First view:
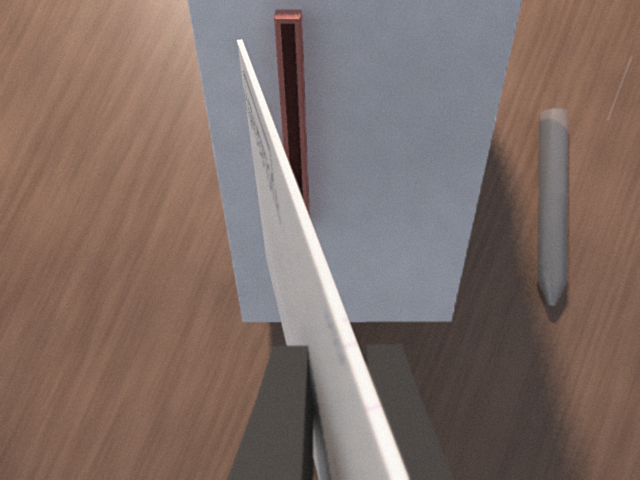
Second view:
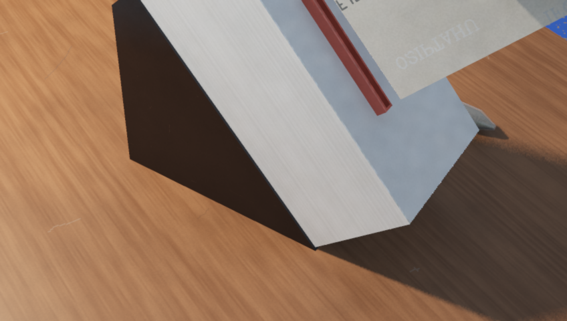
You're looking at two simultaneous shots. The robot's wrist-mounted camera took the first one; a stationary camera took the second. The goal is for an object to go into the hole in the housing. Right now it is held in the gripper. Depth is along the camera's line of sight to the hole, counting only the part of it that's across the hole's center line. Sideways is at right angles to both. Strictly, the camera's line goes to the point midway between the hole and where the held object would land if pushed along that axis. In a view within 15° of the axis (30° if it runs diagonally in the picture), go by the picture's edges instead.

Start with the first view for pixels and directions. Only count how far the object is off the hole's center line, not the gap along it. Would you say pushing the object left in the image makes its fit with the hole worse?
Yes

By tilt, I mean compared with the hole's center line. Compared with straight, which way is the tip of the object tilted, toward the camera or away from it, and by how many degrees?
Away from the camera, 4°

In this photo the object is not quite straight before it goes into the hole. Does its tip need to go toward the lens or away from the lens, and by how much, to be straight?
Toward the lens, 4°

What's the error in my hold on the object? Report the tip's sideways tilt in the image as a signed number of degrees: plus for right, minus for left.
-14°

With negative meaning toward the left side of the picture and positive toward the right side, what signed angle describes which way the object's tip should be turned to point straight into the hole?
+14°

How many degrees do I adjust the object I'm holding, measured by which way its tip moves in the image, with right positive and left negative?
14°
